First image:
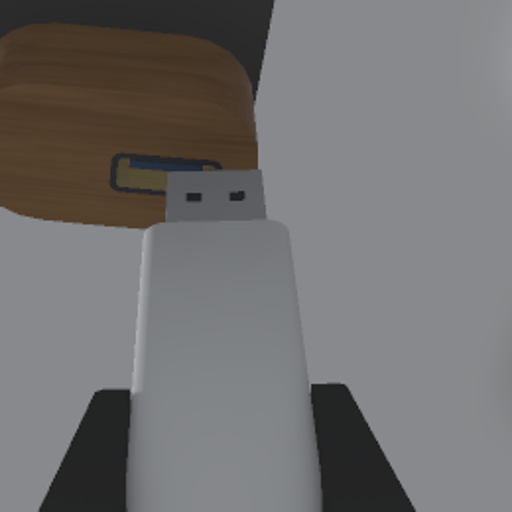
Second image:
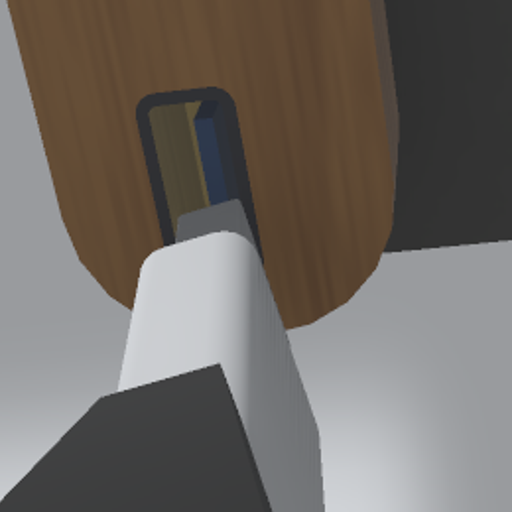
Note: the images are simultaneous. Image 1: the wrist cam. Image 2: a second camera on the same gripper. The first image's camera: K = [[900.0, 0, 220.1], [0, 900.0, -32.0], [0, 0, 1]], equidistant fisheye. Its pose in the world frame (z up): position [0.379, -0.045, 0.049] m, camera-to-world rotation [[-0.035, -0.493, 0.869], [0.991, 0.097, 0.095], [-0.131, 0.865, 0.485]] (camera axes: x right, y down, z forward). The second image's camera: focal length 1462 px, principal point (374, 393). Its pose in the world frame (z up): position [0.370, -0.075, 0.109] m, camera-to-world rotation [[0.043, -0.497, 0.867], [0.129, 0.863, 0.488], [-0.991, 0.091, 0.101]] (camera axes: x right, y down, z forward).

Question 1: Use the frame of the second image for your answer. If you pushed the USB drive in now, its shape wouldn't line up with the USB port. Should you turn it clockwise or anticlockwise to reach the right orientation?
Turn it clockwise.
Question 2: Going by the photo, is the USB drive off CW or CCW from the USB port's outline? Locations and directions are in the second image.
It's off 8° CCW.
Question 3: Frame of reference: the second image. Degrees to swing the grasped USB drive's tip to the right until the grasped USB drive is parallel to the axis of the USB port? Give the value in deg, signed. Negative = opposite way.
5
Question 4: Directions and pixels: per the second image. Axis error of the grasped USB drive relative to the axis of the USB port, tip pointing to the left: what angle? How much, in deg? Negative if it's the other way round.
5
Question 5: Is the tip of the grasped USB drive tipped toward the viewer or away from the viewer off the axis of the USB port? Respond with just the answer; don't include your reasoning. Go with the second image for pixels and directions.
Away
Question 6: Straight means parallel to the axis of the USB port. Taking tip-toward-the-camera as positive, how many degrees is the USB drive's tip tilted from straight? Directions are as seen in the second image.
-5 degrees
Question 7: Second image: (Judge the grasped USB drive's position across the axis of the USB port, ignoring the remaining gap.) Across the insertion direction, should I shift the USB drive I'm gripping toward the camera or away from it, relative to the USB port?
I should shift it toward the camera.
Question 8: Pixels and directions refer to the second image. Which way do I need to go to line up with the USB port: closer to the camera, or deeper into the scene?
Closer to the camera.
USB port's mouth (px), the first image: (165, 176)
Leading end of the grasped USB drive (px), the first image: (215, 183)
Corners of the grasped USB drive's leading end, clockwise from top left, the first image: (167, 170), (261, 168), (261, 196), (169, 198)
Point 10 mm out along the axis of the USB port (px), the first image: (164, 231)
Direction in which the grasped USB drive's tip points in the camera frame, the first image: [-0.02, -0.39, 0.92]
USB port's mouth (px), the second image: (201, 189)
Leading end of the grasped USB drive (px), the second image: (235, 282)
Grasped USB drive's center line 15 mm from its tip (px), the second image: (231, 377)
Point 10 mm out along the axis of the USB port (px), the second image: (178, 247)
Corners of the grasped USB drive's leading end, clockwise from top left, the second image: (177, 214), (239, 196), (291, 346), (232, 363)
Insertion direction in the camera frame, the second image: [0.04, -0.50, 0.87]
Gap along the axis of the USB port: 2 mm
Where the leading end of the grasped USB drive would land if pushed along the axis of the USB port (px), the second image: (240, 267)
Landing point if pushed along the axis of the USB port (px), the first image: (214, 170)
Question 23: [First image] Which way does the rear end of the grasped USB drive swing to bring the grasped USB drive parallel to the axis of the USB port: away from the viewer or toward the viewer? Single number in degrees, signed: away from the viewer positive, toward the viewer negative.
7
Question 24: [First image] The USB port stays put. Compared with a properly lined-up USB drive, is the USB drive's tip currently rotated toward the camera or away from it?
The tip is rotated 7° away from the camera.
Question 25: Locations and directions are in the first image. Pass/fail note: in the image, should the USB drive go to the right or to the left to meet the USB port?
To the left
